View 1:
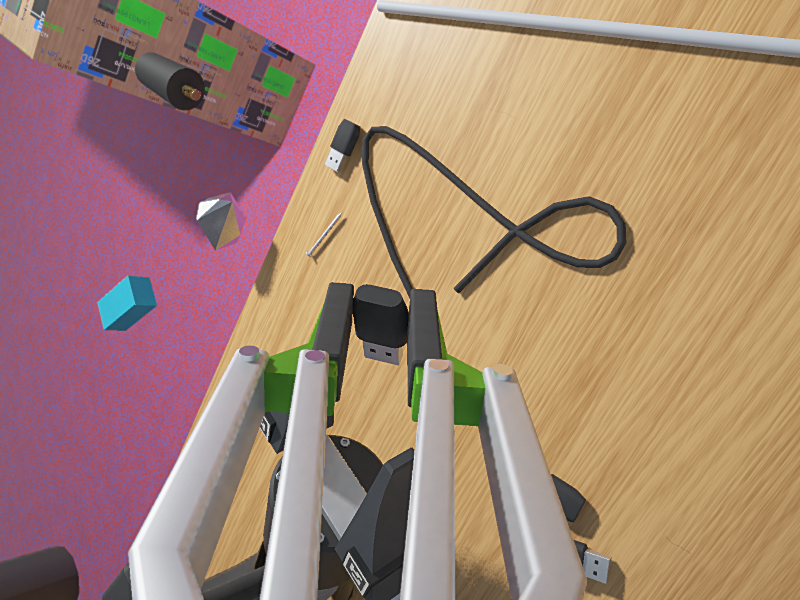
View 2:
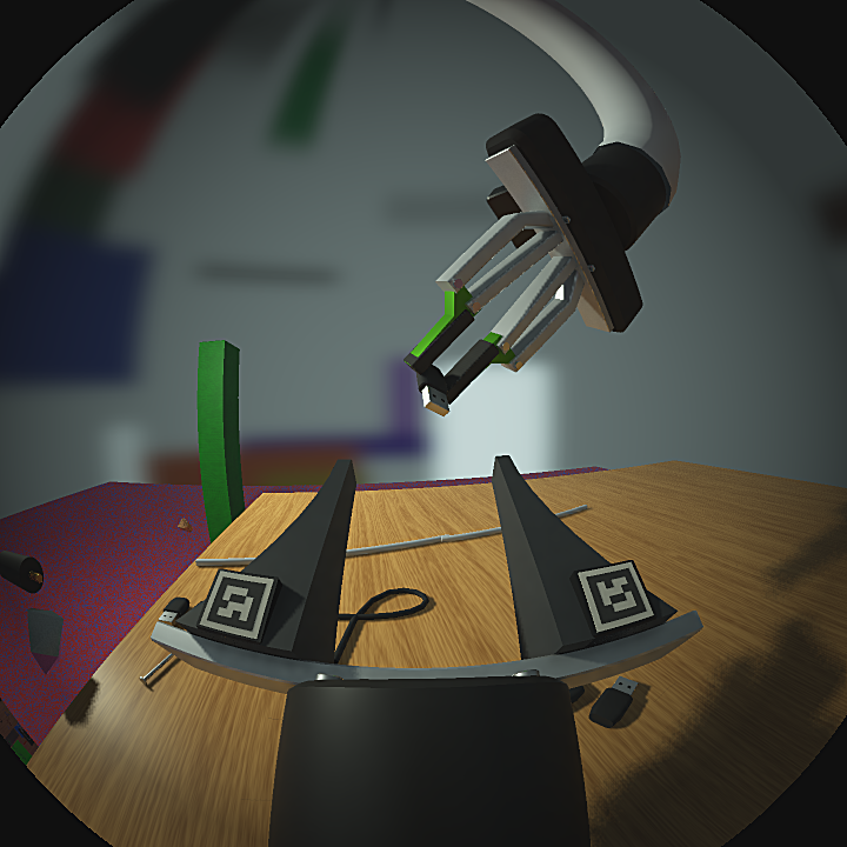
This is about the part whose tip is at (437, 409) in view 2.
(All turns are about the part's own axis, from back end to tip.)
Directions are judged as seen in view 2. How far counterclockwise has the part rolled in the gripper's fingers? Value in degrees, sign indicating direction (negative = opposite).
14
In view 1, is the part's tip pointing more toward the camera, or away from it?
Away
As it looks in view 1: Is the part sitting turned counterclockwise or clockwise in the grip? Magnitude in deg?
Clockwise, 14 deg
